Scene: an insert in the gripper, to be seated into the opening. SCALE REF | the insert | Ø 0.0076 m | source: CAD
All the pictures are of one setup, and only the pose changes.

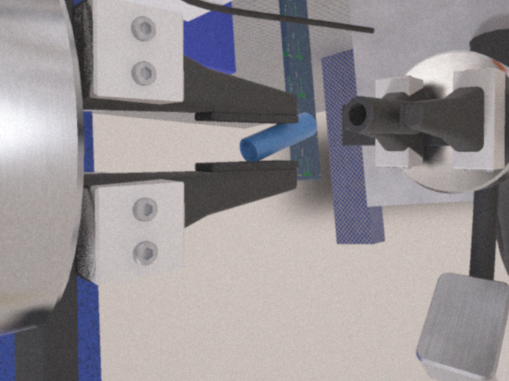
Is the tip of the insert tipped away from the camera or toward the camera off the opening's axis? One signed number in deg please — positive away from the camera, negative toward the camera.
4
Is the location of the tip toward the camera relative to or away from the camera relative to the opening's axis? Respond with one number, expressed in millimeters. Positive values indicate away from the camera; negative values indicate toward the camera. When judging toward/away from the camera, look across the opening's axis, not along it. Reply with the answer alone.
0.2
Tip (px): (307, 124)
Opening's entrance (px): (357, 114)
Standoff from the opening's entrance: 24.0 mm

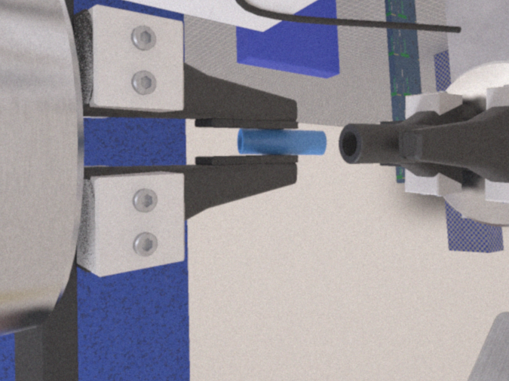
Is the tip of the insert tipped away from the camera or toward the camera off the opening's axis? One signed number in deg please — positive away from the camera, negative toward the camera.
-9
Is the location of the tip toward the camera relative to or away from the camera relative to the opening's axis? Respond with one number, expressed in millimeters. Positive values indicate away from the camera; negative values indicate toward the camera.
1.4
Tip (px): (321, 143)
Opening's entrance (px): (349, 143)
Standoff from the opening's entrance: 9.5 mm

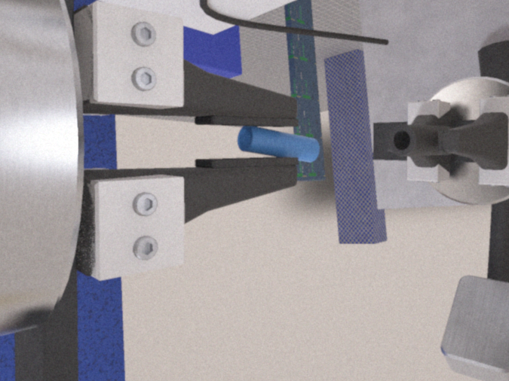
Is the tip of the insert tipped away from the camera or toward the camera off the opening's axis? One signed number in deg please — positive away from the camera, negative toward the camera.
-1
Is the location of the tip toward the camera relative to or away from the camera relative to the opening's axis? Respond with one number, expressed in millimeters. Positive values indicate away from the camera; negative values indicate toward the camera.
-3.9
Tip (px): (310, 150)
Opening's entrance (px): (401, 140)
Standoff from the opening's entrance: 55.8 mm

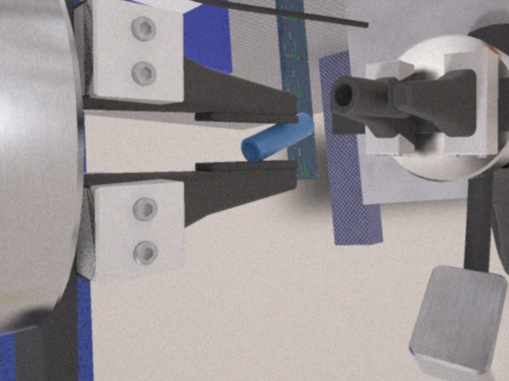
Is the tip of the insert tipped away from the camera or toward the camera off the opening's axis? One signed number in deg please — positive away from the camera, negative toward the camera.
10
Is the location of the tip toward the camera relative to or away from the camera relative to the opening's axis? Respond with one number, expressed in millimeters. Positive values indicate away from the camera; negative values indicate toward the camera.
1.3
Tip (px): (304, 124)
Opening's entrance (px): (343, 94)
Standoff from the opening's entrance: 15.9 mm

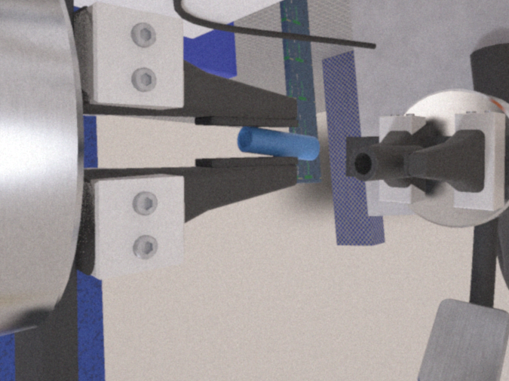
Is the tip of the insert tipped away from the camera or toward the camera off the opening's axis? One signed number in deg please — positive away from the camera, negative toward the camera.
-1
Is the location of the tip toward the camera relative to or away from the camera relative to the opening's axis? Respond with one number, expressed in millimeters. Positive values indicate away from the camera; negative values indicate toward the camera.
-3.2
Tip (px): (311, 148)
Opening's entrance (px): (363, 163)
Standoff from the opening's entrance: 29.5 mm

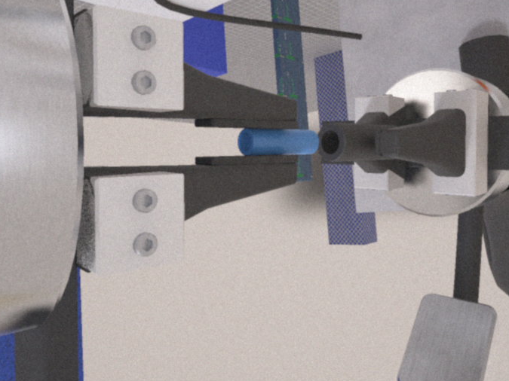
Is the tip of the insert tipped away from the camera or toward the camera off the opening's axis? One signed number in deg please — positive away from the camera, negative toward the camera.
0
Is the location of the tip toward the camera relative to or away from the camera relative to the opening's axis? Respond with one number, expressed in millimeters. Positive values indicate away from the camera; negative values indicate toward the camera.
0.0
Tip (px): (310, 142)
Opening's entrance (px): (330, 142)
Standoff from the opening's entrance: 9.5 mm
